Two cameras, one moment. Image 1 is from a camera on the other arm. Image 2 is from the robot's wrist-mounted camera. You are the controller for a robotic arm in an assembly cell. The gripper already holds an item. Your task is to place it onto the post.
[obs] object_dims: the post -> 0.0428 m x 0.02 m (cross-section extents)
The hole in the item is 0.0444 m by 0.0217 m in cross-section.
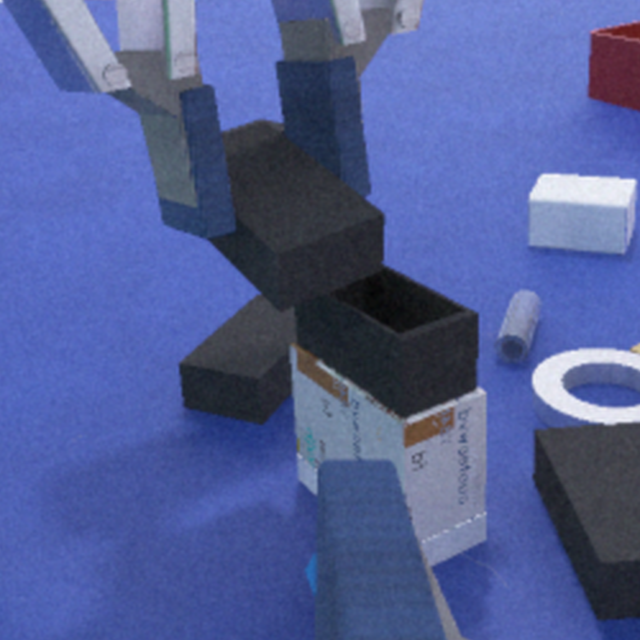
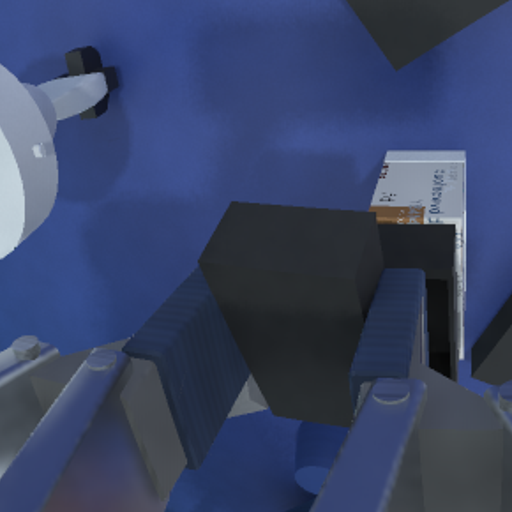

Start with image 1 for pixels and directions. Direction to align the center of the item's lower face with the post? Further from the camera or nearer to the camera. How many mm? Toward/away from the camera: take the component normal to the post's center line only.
Nearer, 10.0 mm
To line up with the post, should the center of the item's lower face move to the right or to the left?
Right
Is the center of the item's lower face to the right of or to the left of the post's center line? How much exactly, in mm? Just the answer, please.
Left, 23.6 mm
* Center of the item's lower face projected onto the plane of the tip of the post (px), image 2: (336, 268)
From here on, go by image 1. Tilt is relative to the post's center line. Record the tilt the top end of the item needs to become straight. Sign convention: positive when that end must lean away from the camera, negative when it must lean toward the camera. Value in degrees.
13°
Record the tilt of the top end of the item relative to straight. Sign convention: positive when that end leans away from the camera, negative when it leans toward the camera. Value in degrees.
-13°
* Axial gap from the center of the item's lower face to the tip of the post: 10.8 mm
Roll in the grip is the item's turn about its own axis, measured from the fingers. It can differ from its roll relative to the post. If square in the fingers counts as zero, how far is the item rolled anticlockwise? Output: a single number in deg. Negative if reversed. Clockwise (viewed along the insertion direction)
1
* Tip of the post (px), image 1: (379, 292)
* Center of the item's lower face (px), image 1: (272, 237)
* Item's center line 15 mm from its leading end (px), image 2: (305, 360)
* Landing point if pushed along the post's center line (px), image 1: (275, 279)
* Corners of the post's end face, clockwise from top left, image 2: (358, 267), (453, 269), (457, 406), (377, 404)
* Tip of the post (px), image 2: (411, 344)
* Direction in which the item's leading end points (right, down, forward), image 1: [0.04, 0.82, 0.57]
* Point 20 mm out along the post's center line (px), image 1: (376, 208)
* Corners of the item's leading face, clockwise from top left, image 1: (173, 206), (266, 173), (382, 271), (279, 313)
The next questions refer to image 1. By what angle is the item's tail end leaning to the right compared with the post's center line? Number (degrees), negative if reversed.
2
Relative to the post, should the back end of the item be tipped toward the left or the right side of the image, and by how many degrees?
Toward the left side, 2 degrees
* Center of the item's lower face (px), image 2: (326, 299)
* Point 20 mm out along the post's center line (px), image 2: (402, 408)
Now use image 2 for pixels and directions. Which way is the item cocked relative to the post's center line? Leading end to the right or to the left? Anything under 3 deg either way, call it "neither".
neither
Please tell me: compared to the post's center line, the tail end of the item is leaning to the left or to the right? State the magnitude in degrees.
Left, 1 deg
